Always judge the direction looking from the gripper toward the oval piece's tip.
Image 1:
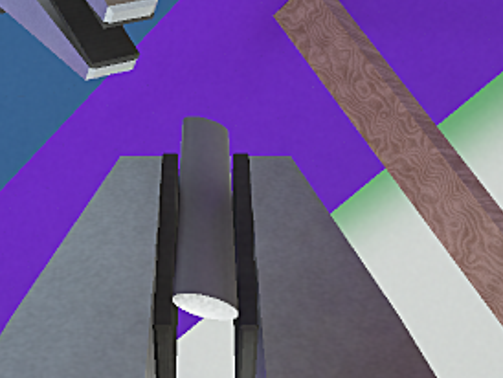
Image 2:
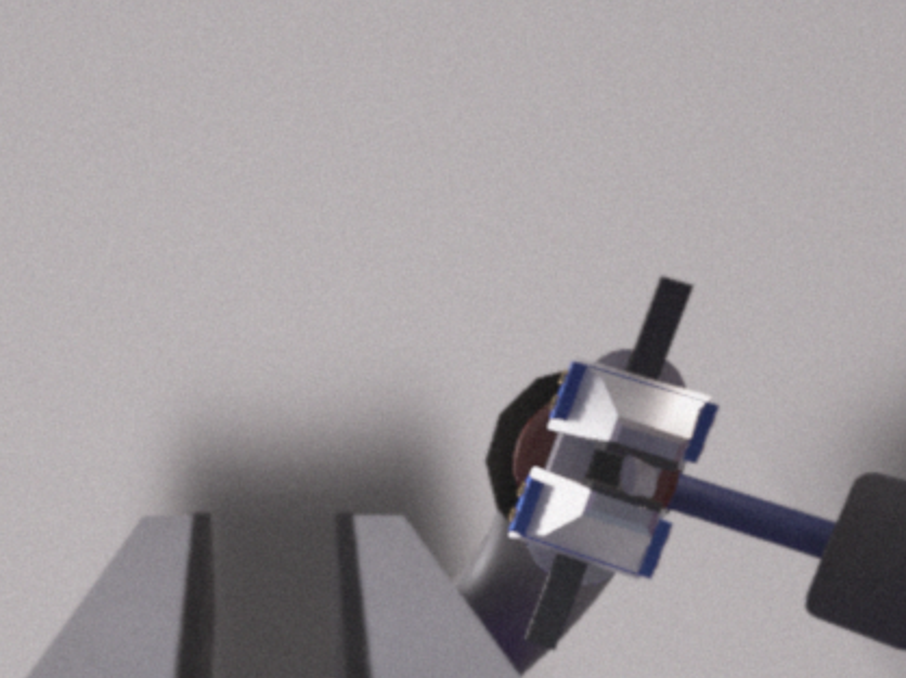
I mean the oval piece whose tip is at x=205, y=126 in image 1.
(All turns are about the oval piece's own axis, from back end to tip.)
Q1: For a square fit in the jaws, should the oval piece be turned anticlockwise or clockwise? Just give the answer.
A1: Anticlockwise
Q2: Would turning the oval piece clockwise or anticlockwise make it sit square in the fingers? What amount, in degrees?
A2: 19 degrees anticlockwise
